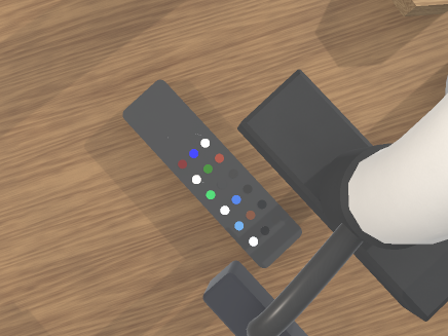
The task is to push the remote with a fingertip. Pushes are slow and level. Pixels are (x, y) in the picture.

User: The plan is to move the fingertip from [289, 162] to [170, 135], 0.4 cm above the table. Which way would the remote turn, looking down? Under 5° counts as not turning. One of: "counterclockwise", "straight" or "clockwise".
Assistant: counterclockwise
